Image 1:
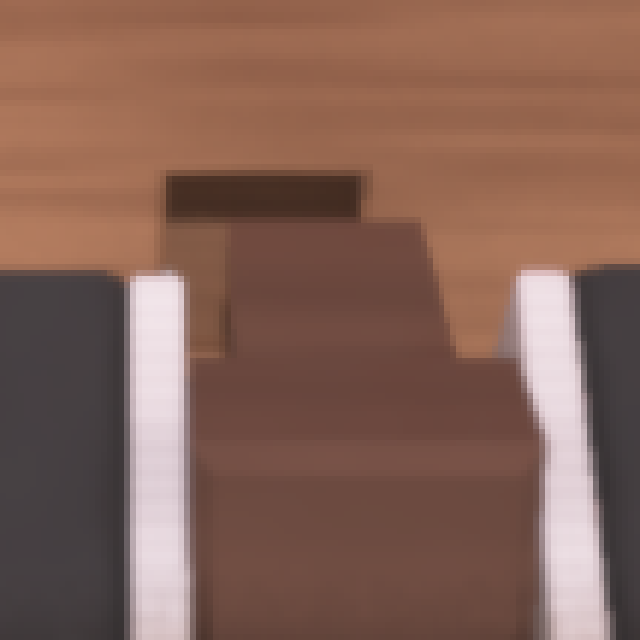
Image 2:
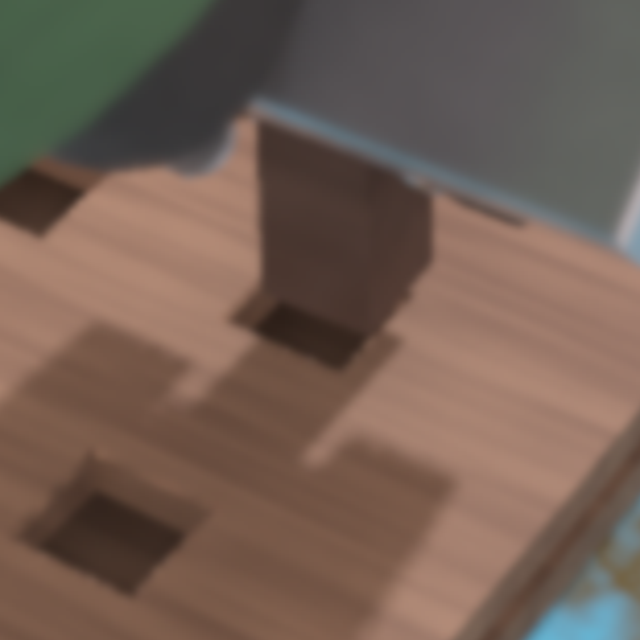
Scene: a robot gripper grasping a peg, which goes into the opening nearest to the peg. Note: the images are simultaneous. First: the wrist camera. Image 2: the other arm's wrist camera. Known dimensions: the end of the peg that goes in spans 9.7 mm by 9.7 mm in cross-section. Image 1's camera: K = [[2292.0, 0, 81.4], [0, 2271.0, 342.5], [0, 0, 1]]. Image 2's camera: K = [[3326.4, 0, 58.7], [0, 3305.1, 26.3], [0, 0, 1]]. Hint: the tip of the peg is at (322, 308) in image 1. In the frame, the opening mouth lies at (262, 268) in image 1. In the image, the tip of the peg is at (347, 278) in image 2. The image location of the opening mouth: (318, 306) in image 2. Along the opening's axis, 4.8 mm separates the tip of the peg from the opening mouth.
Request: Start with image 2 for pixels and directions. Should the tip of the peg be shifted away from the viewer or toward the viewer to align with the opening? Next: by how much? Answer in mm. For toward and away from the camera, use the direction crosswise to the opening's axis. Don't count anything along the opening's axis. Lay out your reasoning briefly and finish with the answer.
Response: Image 2: tip at (347, 278), opening at (318, 306)
Image 1: tip at (322, 308), opening at (262, 268)
Let g be the gap along the axis, d the offset away from image 2's camera, and s the offset to the right in image 2
s ≈ 2.2 mm
In image 2 it looks 2.3 mm out along the axis: 0.74 g + 0.67 d = 2.3
In image 1 it looks 2.5 mm out along the axis: 0.32 g - 0.89 d - 0.33 s = 2.5
Solving: g = 4.8 mm, d = -1.9 mm
So: 1.9 mm away

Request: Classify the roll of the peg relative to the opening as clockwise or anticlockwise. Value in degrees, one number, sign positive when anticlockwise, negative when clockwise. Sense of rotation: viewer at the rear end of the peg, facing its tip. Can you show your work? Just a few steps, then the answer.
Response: Across its tip, its midline runs from (293, 257) to (401, 299)
Matched to the opening, that would run from (294, 256) to (401, 300)
So it's rolled about 1° anticlockwise
So: 1

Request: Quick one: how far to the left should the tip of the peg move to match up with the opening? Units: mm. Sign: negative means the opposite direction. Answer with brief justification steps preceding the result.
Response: Tip at (347, 278), opening at (318, 306)
Gap along the axis ≈ 4.8 mm
Pushed straight in, it lands at (345, 323)
Its miss has a component of 27.7 px to the right
Scale that way ≈ 12.77 px/mm
Offset = 27.7 / 12.77 = 2.2 mm
So: 2.2
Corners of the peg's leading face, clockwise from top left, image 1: (228, 220), (420, 220), (413, 394), (227, 394)
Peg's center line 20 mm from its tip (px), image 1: (345, 475)
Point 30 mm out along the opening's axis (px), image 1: (299, 498)
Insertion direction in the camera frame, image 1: [0.02, -0.35, 0.94]
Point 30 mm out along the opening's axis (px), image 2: (327, 3)
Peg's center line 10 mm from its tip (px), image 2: (345, 180)
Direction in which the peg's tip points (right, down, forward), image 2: [0.06, 0.79, 0.61]
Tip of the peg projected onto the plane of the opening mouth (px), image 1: (315, 279)

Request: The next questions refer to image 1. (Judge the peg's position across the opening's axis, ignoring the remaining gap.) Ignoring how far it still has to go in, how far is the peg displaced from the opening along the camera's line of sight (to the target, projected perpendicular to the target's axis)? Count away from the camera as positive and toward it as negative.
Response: +1.2 mm

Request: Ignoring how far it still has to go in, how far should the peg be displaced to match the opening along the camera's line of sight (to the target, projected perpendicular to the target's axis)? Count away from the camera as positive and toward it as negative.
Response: -1.2 mm
